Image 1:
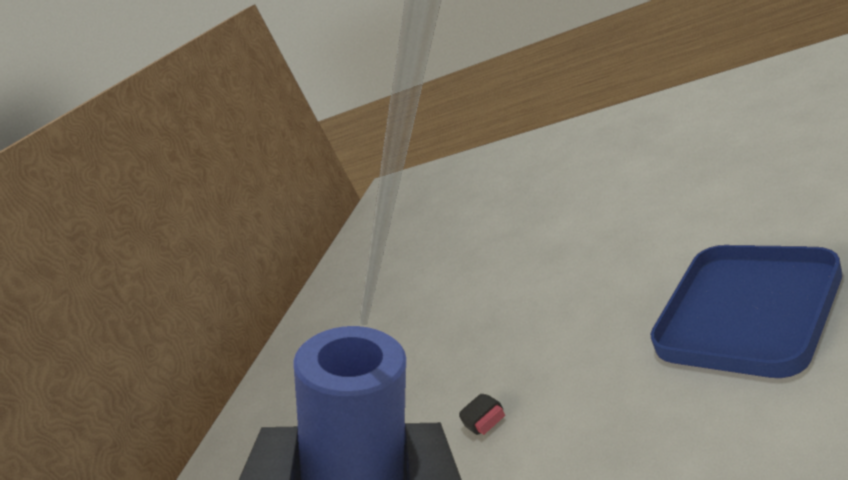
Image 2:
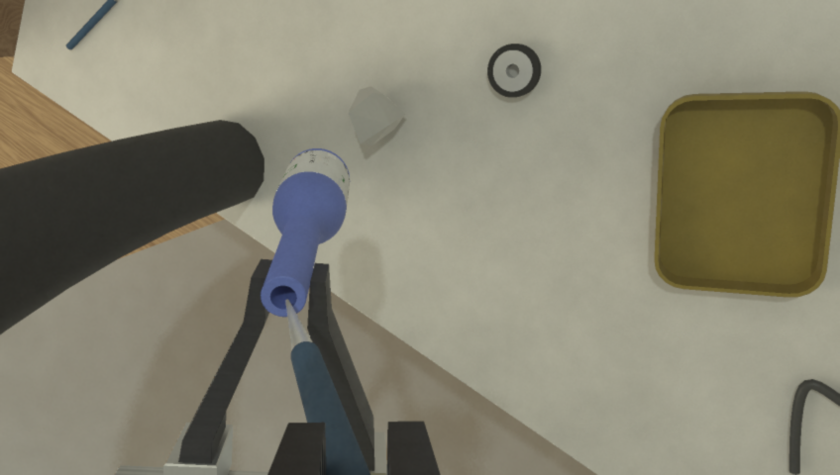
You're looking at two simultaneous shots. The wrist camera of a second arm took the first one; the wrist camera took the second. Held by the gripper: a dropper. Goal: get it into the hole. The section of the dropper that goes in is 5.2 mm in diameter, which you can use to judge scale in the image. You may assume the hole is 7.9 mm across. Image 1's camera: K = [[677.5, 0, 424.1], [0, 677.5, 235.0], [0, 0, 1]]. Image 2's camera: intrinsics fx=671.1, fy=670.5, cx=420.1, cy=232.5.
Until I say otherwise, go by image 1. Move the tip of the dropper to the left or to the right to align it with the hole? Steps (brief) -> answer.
Leading end at (363, 323), hole at (350, 356)
Gap along the axis ≈ 4.0 mm
Pushed straight in, it lands at (363, 351)
Its miss has a component of 13.2 px to the right
Scale that way ≈ 8.36 px/mm
Offset = 13.2 / 8.36 = 1.6 mm
Answer: Left
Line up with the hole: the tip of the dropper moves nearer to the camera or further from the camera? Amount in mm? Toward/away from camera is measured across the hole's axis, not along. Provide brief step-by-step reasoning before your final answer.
Image 1: leading end at (363, 323), hole at (350, 356)
Image 2: leading end at (287, 301), hole at (283, 297)
Let g be the gap along the axis, d the offset away from image 1's camera, and s the offset to the right in image 1
s ≈ 1.6 mm
In image 1 it looks 3.8 mm out along the axis: 0.8 g + 0.6 d - 0.01 s = 3.8
In image 2 it looks 0.8 mm out along the axis: 0.46 g - 0.86 d - 0.21 s = 0.8
Solving: g = 4.1 mm, d = 0.9 mm
Answer: Nearer, 0.9 mm
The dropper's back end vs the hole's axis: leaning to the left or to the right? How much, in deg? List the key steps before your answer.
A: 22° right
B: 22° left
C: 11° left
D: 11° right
Leading end at (363, 323)
30 mm back along its center line: (410, 67)
If it were straight, that would be at (360, 69)
The difference has a component of 53.3 px to the right
At about 9.62 px/mm, that's 53.3 / 9.62 = 5.5 mm
Its back end leans asin(5.5 / 30) = 11° that way, so its leading end points to the left
Answer: D
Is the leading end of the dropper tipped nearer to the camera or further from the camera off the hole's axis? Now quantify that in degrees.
Nearer, 15°
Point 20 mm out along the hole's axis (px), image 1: (347, 203)
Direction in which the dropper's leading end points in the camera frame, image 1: [-0.19, 0.96, 0.19]
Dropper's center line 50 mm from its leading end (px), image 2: (303, 350)
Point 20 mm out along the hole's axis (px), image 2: (273, 330)
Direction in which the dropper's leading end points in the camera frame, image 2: [-0.26, -0.12, 0.96]
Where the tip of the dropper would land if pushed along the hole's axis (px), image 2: (289, 294)
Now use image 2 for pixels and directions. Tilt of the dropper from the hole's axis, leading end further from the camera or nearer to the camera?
Further
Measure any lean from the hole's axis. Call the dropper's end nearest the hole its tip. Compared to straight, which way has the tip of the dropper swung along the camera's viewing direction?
Away from the camera
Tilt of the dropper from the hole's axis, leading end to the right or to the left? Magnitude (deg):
Left, 7°
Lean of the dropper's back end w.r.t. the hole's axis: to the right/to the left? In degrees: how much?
Right, 7°
